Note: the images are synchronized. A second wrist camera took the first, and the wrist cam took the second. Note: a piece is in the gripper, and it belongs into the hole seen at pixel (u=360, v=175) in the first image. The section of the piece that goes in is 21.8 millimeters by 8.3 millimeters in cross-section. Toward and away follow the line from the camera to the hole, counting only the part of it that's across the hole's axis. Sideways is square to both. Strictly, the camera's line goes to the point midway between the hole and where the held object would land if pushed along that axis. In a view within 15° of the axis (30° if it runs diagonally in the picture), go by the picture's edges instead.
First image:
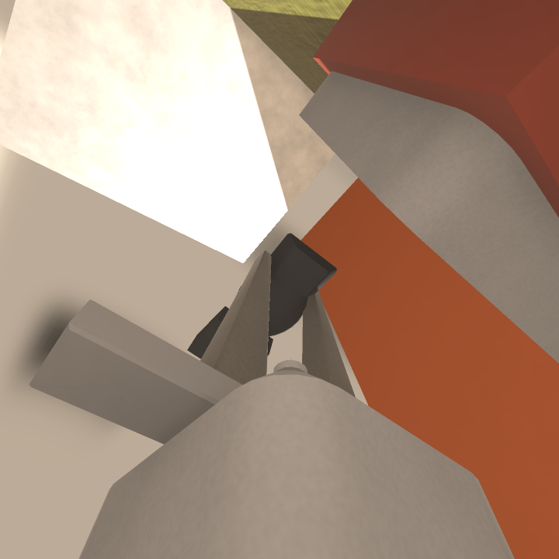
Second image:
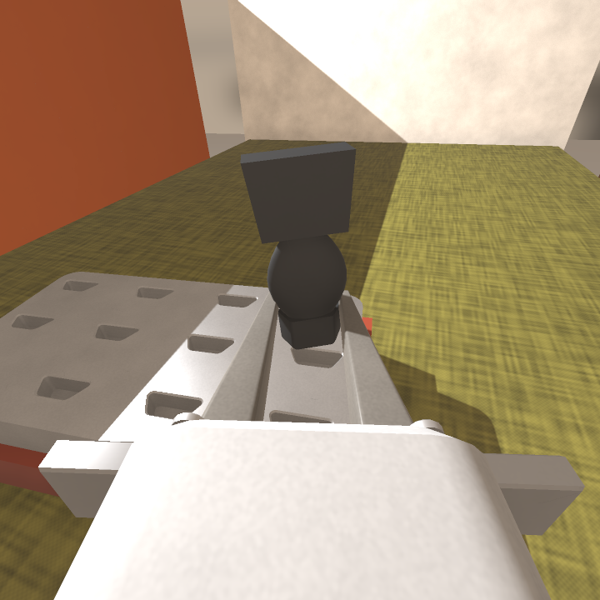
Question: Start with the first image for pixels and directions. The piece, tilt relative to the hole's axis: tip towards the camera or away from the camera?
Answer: towards

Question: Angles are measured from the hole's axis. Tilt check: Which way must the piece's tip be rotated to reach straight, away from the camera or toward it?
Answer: The tip must be rotated 2° away from the camera.

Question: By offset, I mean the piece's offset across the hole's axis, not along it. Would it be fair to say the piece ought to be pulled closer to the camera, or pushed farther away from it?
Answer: pushed

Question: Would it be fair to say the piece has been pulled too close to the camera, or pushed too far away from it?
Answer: pulled

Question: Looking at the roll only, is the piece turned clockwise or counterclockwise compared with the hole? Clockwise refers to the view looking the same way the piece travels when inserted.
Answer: counterclockwise
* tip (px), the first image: [313, 255]
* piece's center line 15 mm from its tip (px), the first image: [286, 284]
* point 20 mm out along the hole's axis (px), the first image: [321, 217]
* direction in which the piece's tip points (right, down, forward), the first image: [0.59, -0.68, -0.44]
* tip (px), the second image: [312, 339]
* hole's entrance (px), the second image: [315, 357]
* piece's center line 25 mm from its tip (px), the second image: [307, 280]
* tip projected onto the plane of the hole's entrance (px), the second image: [314, 389]
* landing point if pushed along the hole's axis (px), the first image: [375, 190]
